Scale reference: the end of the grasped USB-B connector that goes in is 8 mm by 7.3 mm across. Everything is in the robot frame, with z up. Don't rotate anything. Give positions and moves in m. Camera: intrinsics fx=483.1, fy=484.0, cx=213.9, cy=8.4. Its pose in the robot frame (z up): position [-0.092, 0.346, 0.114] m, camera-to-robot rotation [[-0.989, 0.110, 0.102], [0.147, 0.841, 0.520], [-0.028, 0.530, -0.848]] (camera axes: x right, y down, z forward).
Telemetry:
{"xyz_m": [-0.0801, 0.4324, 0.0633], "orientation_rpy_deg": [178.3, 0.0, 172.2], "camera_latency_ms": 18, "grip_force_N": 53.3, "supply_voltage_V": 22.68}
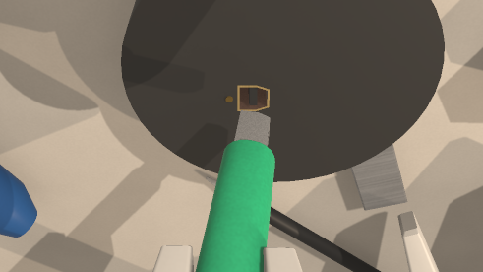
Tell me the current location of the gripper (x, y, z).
[-0.0801, 0.4324, 0.0633]
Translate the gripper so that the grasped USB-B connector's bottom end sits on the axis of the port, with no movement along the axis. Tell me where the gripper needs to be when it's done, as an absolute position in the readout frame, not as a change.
[-0.0800, 0.4341, 0.0633]
